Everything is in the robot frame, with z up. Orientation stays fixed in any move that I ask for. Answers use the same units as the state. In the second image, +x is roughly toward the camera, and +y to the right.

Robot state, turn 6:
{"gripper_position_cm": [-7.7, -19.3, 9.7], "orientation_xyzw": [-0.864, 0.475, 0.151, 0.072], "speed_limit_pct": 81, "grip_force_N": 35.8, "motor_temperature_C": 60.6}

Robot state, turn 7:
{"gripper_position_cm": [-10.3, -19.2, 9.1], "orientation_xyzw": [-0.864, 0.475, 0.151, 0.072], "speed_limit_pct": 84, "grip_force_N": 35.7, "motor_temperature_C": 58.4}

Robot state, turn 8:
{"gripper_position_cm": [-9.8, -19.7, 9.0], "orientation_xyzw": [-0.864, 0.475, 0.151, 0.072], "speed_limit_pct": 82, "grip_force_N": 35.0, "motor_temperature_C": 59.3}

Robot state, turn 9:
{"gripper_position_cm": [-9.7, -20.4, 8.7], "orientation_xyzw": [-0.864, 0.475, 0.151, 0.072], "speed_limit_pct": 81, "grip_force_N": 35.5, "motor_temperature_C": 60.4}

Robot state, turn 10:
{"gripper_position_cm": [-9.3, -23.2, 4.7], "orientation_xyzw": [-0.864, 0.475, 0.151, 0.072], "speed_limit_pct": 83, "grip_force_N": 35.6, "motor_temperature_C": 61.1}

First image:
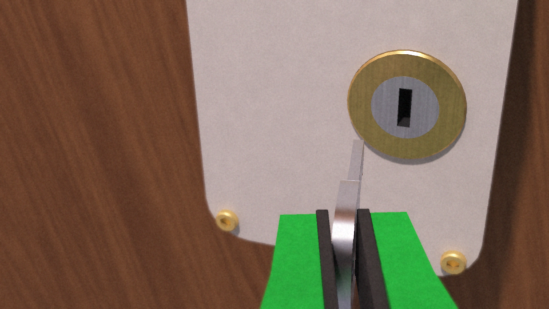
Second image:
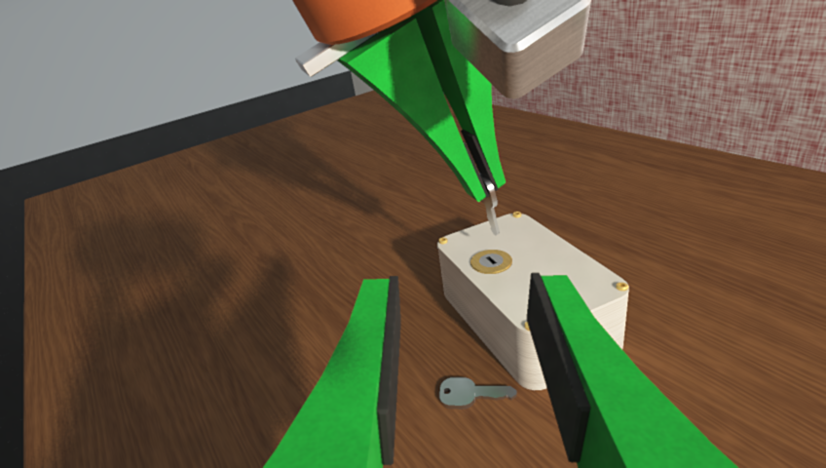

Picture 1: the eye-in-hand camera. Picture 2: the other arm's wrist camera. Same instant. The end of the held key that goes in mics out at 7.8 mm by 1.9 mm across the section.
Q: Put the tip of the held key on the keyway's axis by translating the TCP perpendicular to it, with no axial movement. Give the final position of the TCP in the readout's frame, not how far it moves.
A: [-8.7, -23.5, 4.7]
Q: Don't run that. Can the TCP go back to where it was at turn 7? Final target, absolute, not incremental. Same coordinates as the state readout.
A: [-10.3, -19.2, 9.1]
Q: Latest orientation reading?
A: [-0.864, 0.475, 0.151, 0.072]
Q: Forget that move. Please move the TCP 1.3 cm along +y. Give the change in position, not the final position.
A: [0.0, 1.3, 0.0]
